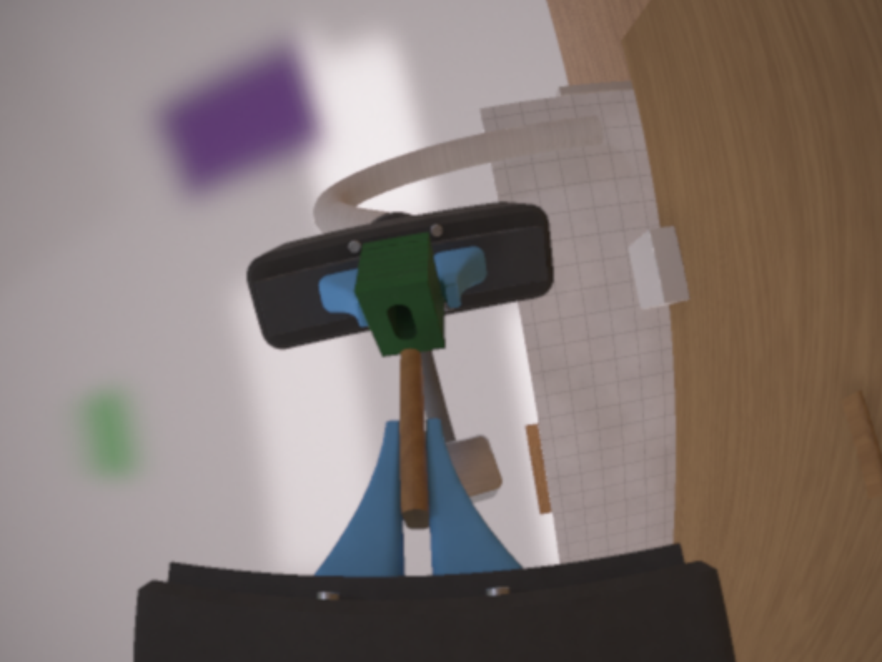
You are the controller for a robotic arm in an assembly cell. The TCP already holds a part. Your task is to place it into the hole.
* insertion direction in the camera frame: [-0.09, -0.78, 0.62]
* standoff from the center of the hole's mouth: 8 mm
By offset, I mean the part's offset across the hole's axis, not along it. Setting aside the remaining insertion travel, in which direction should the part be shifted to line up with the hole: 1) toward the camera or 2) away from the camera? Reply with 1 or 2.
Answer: 1
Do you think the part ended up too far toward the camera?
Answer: No
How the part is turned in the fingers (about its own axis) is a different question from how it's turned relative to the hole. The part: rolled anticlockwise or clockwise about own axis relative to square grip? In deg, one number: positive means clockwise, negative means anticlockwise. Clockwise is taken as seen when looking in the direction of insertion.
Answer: 0
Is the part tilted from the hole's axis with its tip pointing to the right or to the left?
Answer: left
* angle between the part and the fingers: 5°
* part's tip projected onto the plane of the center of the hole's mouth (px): (412, 345)
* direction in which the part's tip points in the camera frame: [-0.12, -0.75, 0.65]
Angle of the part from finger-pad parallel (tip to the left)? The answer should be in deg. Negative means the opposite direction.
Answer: 1
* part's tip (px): (411, 365)
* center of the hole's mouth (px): (402, 322)
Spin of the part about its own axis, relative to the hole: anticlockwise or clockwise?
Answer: clockwise
